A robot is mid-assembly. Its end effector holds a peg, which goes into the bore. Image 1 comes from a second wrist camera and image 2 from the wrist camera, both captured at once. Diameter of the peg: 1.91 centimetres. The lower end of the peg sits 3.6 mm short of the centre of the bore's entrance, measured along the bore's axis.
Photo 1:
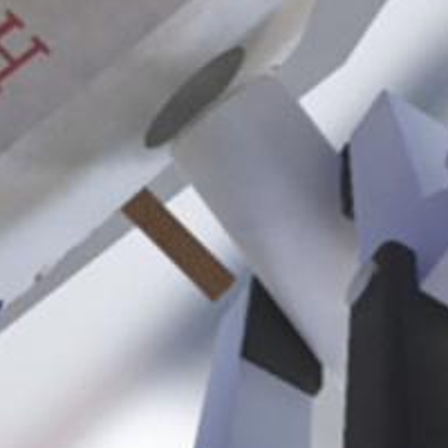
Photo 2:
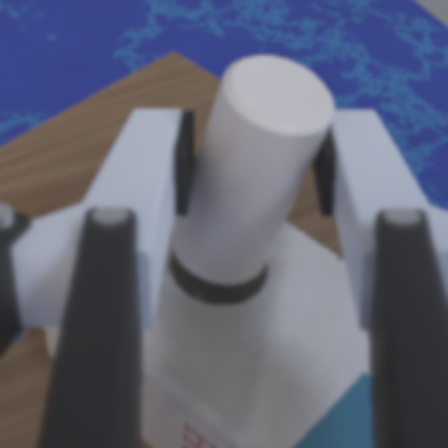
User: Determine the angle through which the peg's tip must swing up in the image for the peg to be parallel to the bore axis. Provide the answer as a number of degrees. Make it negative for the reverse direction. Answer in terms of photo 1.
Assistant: -9

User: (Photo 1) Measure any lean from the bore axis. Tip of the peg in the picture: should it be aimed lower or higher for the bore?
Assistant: lower

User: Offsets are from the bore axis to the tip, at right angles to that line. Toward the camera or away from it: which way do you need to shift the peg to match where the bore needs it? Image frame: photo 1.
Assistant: Toward

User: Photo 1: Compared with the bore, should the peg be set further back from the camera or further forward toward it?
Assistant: Further forward
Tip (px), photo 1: (221,111)
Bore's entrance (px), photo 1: (195,98)
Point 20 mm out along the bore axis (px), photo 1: (297,197)
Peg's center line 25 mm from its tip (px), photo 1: (328,254)
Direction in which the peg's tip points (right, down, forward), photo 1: [-0.60, -0.79, 0.11]
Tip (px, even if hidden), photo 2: (218,248)
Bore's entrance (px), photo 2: (219,267)
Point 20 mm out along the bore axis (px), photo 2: (229,194)
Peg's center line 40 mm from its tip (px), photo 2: (278,96)
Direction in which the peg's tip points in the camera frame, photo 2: [-0.28, 0.75, 0.60]
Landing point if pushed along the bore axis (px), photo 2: (216,260)
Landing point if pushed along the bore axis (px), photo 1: (203,94)

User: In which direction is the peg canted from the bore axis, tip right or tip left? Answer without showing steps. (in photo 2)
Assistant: Left

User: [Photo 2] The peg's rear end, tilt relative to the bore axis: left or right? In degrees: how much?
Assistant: Right, 9 deg
